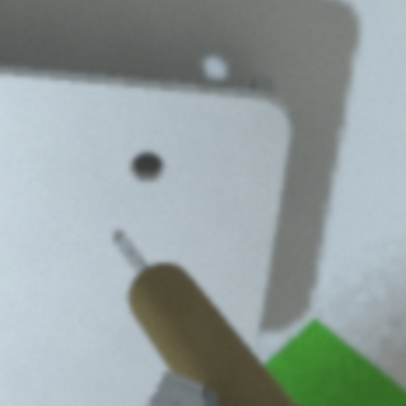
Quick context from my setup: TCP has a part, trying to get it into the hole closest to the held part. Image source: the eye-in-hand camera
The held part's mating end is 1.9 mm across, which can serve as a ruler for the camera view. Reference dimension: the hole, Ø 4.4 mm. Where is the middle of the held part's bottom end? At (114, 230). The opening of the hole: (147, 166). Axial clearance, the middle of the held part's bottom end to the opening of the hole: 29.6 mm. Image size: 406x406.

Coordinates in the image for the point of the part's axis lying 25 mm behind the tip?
(162, 295)
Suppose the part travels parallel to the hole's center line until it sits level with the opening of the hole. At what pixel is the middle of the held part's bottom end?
(117, 130)
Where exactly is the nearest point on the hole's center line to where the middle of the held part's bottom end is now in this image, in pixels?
(148, 270)
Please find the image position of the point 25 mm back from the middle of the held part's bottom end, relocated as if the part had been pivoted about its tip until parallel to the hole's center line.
(110, 338)
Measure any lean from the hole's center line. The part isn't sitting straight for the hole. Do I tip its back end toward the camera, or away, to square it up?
Away
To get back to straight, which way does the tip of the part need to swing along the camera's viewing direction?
Toward the camera
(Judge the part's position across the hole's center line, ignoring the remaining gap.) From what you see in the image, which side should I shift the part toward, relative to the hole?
The right
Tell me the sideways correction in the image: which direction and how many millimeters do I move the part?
Right, 4.4 mm
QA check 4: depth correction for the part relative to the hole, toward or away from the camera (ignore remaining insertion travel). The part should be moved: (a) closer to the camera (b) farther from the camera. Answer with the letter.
b
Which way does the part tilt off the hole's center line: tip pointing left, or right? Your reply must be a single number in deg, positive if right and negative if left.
-13
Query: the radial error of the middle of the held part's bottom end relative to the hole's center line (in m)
0.0073
